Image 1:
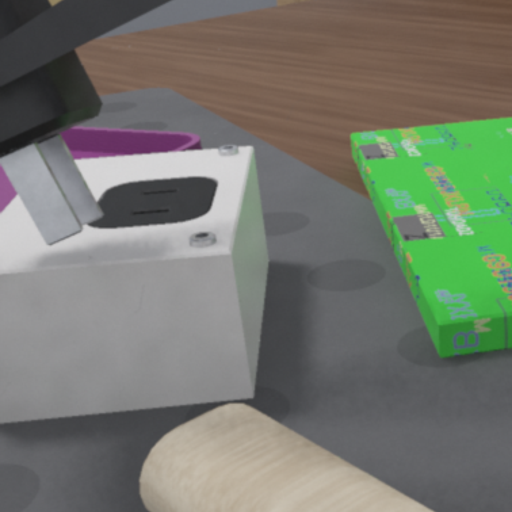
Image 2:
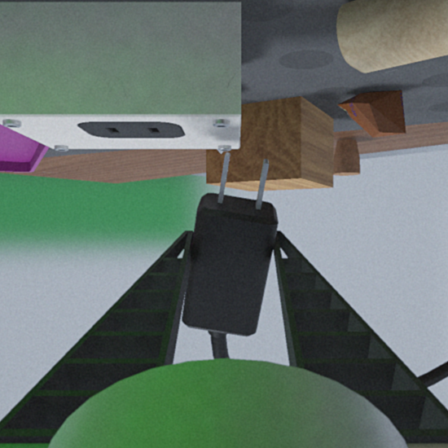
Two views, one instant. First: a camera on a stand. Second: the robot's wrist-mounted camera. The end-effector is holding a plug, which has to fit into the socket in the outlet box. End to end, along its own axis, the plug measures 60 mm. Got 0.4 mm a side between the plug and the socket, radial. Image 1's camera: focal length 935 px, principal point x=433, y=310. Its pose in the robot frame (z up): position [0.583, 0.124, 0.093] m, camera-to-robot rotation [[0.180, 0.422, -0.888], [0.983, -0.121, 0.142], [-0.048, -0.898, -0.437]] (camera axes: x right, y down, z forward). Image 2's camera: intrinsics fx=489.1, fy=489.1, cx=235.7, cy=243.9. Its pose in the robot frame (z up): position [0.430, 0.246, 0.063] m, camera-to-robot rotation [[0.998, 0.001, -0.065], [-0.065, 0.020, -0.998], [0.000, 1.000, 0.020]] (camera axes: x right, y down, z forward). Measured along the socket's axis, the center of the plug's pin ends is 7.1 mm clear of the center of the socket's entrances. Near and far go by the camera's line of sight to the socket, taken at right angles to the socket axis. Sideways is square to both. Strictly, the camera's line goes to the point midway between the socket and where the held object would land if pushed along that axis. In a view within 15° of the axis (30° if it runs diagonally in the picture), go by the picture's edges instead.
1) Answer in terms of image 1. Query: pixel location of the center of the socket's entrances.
x=155, y=200
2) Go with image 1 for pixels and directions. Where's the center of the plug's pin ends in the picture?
x=77, y=230
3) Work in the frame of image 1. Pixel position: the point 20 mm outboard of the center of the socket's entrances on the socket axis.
x=137, y=105
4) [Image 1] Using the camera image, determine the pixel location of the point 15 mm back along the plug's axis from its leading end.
x=32, y=150
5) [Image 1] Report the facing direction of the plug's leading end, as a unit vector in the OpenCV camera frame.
[0.39, 0.87, 0.29]
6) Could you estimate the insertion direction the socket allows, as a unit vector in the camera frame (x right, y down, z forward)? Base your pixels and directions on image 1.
[0.05, 0.90, 0.44]
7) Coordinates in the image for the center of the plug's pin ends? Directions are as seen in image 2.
x=247, y=157
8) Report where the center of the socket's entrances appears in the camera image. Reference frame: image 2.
x=133, y=130
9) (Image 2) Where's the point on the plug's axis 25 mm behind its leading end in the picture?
x=234, y=229
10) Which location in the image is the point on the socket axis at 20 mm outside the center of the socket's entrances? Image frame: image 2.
x=133, y=195
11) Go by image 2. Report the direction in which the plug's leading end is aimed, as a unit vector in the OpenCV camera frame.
[0.16, -0.92, -0.35]
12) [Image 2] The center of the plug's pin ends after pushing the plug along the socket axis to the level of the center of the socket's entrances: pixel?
x=247, y=135
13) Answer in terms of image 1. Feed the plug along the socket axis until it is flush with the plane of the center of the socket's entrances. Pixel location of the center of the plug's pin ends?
x=86, y=268
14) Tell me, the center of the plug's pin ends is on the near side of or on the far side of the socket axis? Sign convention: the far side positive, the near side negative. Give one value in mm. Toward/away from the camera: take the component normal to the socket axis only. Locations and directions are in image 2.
3.5
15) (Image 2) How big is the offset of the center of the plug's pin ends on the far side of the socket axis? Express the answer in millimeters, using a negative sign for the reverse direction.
3.5
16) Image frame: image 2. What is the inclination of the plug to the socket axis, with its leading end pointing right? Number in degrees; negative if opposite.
7
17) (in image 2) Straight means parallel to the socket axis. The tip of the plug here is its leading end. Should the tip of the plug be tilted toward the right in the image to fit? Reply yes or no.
no
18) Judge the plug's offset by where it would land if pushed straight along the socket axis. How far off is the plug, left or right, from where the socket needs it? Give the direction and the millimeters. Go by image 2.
35.6 mm right
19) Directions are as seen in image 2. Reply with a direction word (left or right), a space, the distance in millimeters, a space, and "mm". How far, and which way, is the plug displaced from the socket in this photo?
right 35.6 mm
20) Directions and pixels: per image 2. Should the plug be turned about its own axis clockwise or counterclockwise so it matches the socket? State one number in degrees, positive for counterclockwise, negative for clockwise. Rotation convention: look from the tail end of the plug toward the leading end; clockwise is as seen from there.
0
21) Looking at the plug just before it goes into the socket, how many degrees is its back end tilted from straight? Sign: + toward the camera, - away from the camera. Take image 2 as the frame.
-20°
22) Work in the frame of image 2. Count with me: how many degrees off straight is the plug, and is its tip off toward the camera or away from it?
20 degrees, toward the camera.
